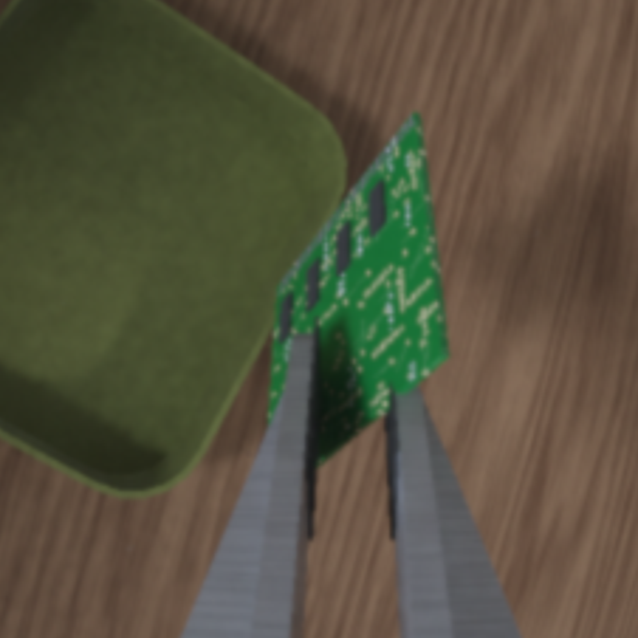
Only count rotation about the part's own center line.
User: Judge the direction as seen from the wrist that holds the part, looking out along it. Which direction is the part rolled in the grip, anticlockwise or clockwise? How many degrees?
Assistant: Clockwise, 30°

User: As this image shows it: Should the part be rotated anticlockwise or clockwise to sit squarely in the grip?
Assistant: Anticlockwise

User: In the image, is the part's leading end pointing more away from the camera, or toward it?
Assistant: Away

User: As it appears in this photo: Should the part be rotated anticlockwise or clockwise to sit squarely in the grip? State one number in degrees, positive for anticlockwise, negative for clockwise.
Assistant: 30
